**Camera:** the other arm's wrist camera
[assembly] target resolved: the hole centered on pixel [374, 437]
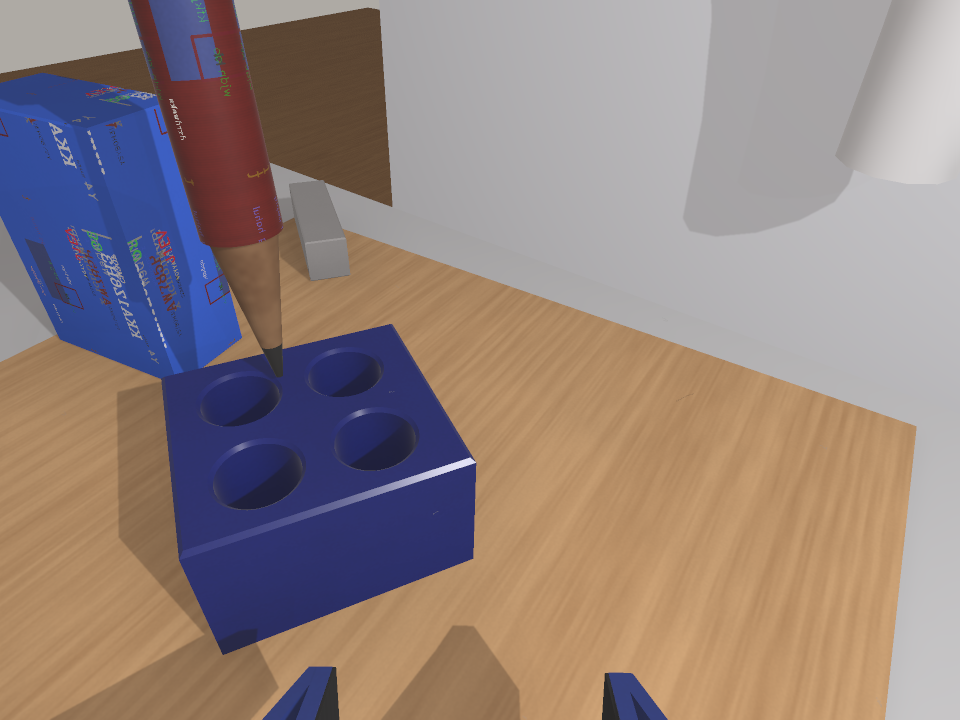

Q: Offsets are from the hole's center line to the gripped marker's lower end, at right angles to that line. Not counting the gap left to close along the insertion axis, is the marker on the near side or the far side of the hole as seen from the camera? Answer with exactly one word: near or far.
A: far

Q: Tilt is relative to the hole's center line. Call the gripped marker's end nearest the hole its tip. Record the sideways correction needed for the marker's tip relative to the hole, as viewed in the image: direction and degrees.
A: Left, 2°

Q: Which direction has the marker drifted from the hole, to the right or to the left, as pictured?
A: It has drifted to the left.

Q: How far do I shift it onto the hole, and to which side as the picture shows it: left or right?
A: 19.9 mm to the right

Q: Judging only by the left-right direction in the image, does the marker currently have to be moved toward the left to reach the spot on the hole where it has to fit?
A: No

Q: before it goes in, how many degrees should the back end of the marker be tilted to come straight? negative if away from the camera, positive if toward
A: +6°

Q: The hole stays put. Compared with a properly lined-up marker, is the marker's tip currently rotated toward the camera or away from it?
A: The tip is rotated 6° toward the camera.
